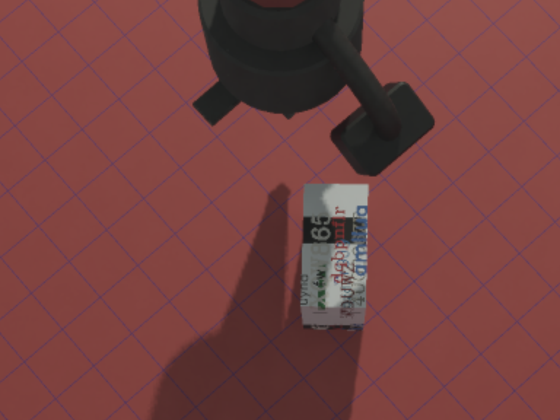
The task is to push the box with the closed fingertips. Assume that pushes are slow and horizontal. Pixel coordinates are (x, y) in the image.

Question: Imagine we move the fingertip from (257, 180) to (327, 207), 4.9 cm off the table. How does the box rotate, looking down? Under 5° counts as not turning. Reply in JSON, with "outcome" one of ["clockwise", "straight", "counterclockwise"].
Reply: {"outcome": "clockwise"}
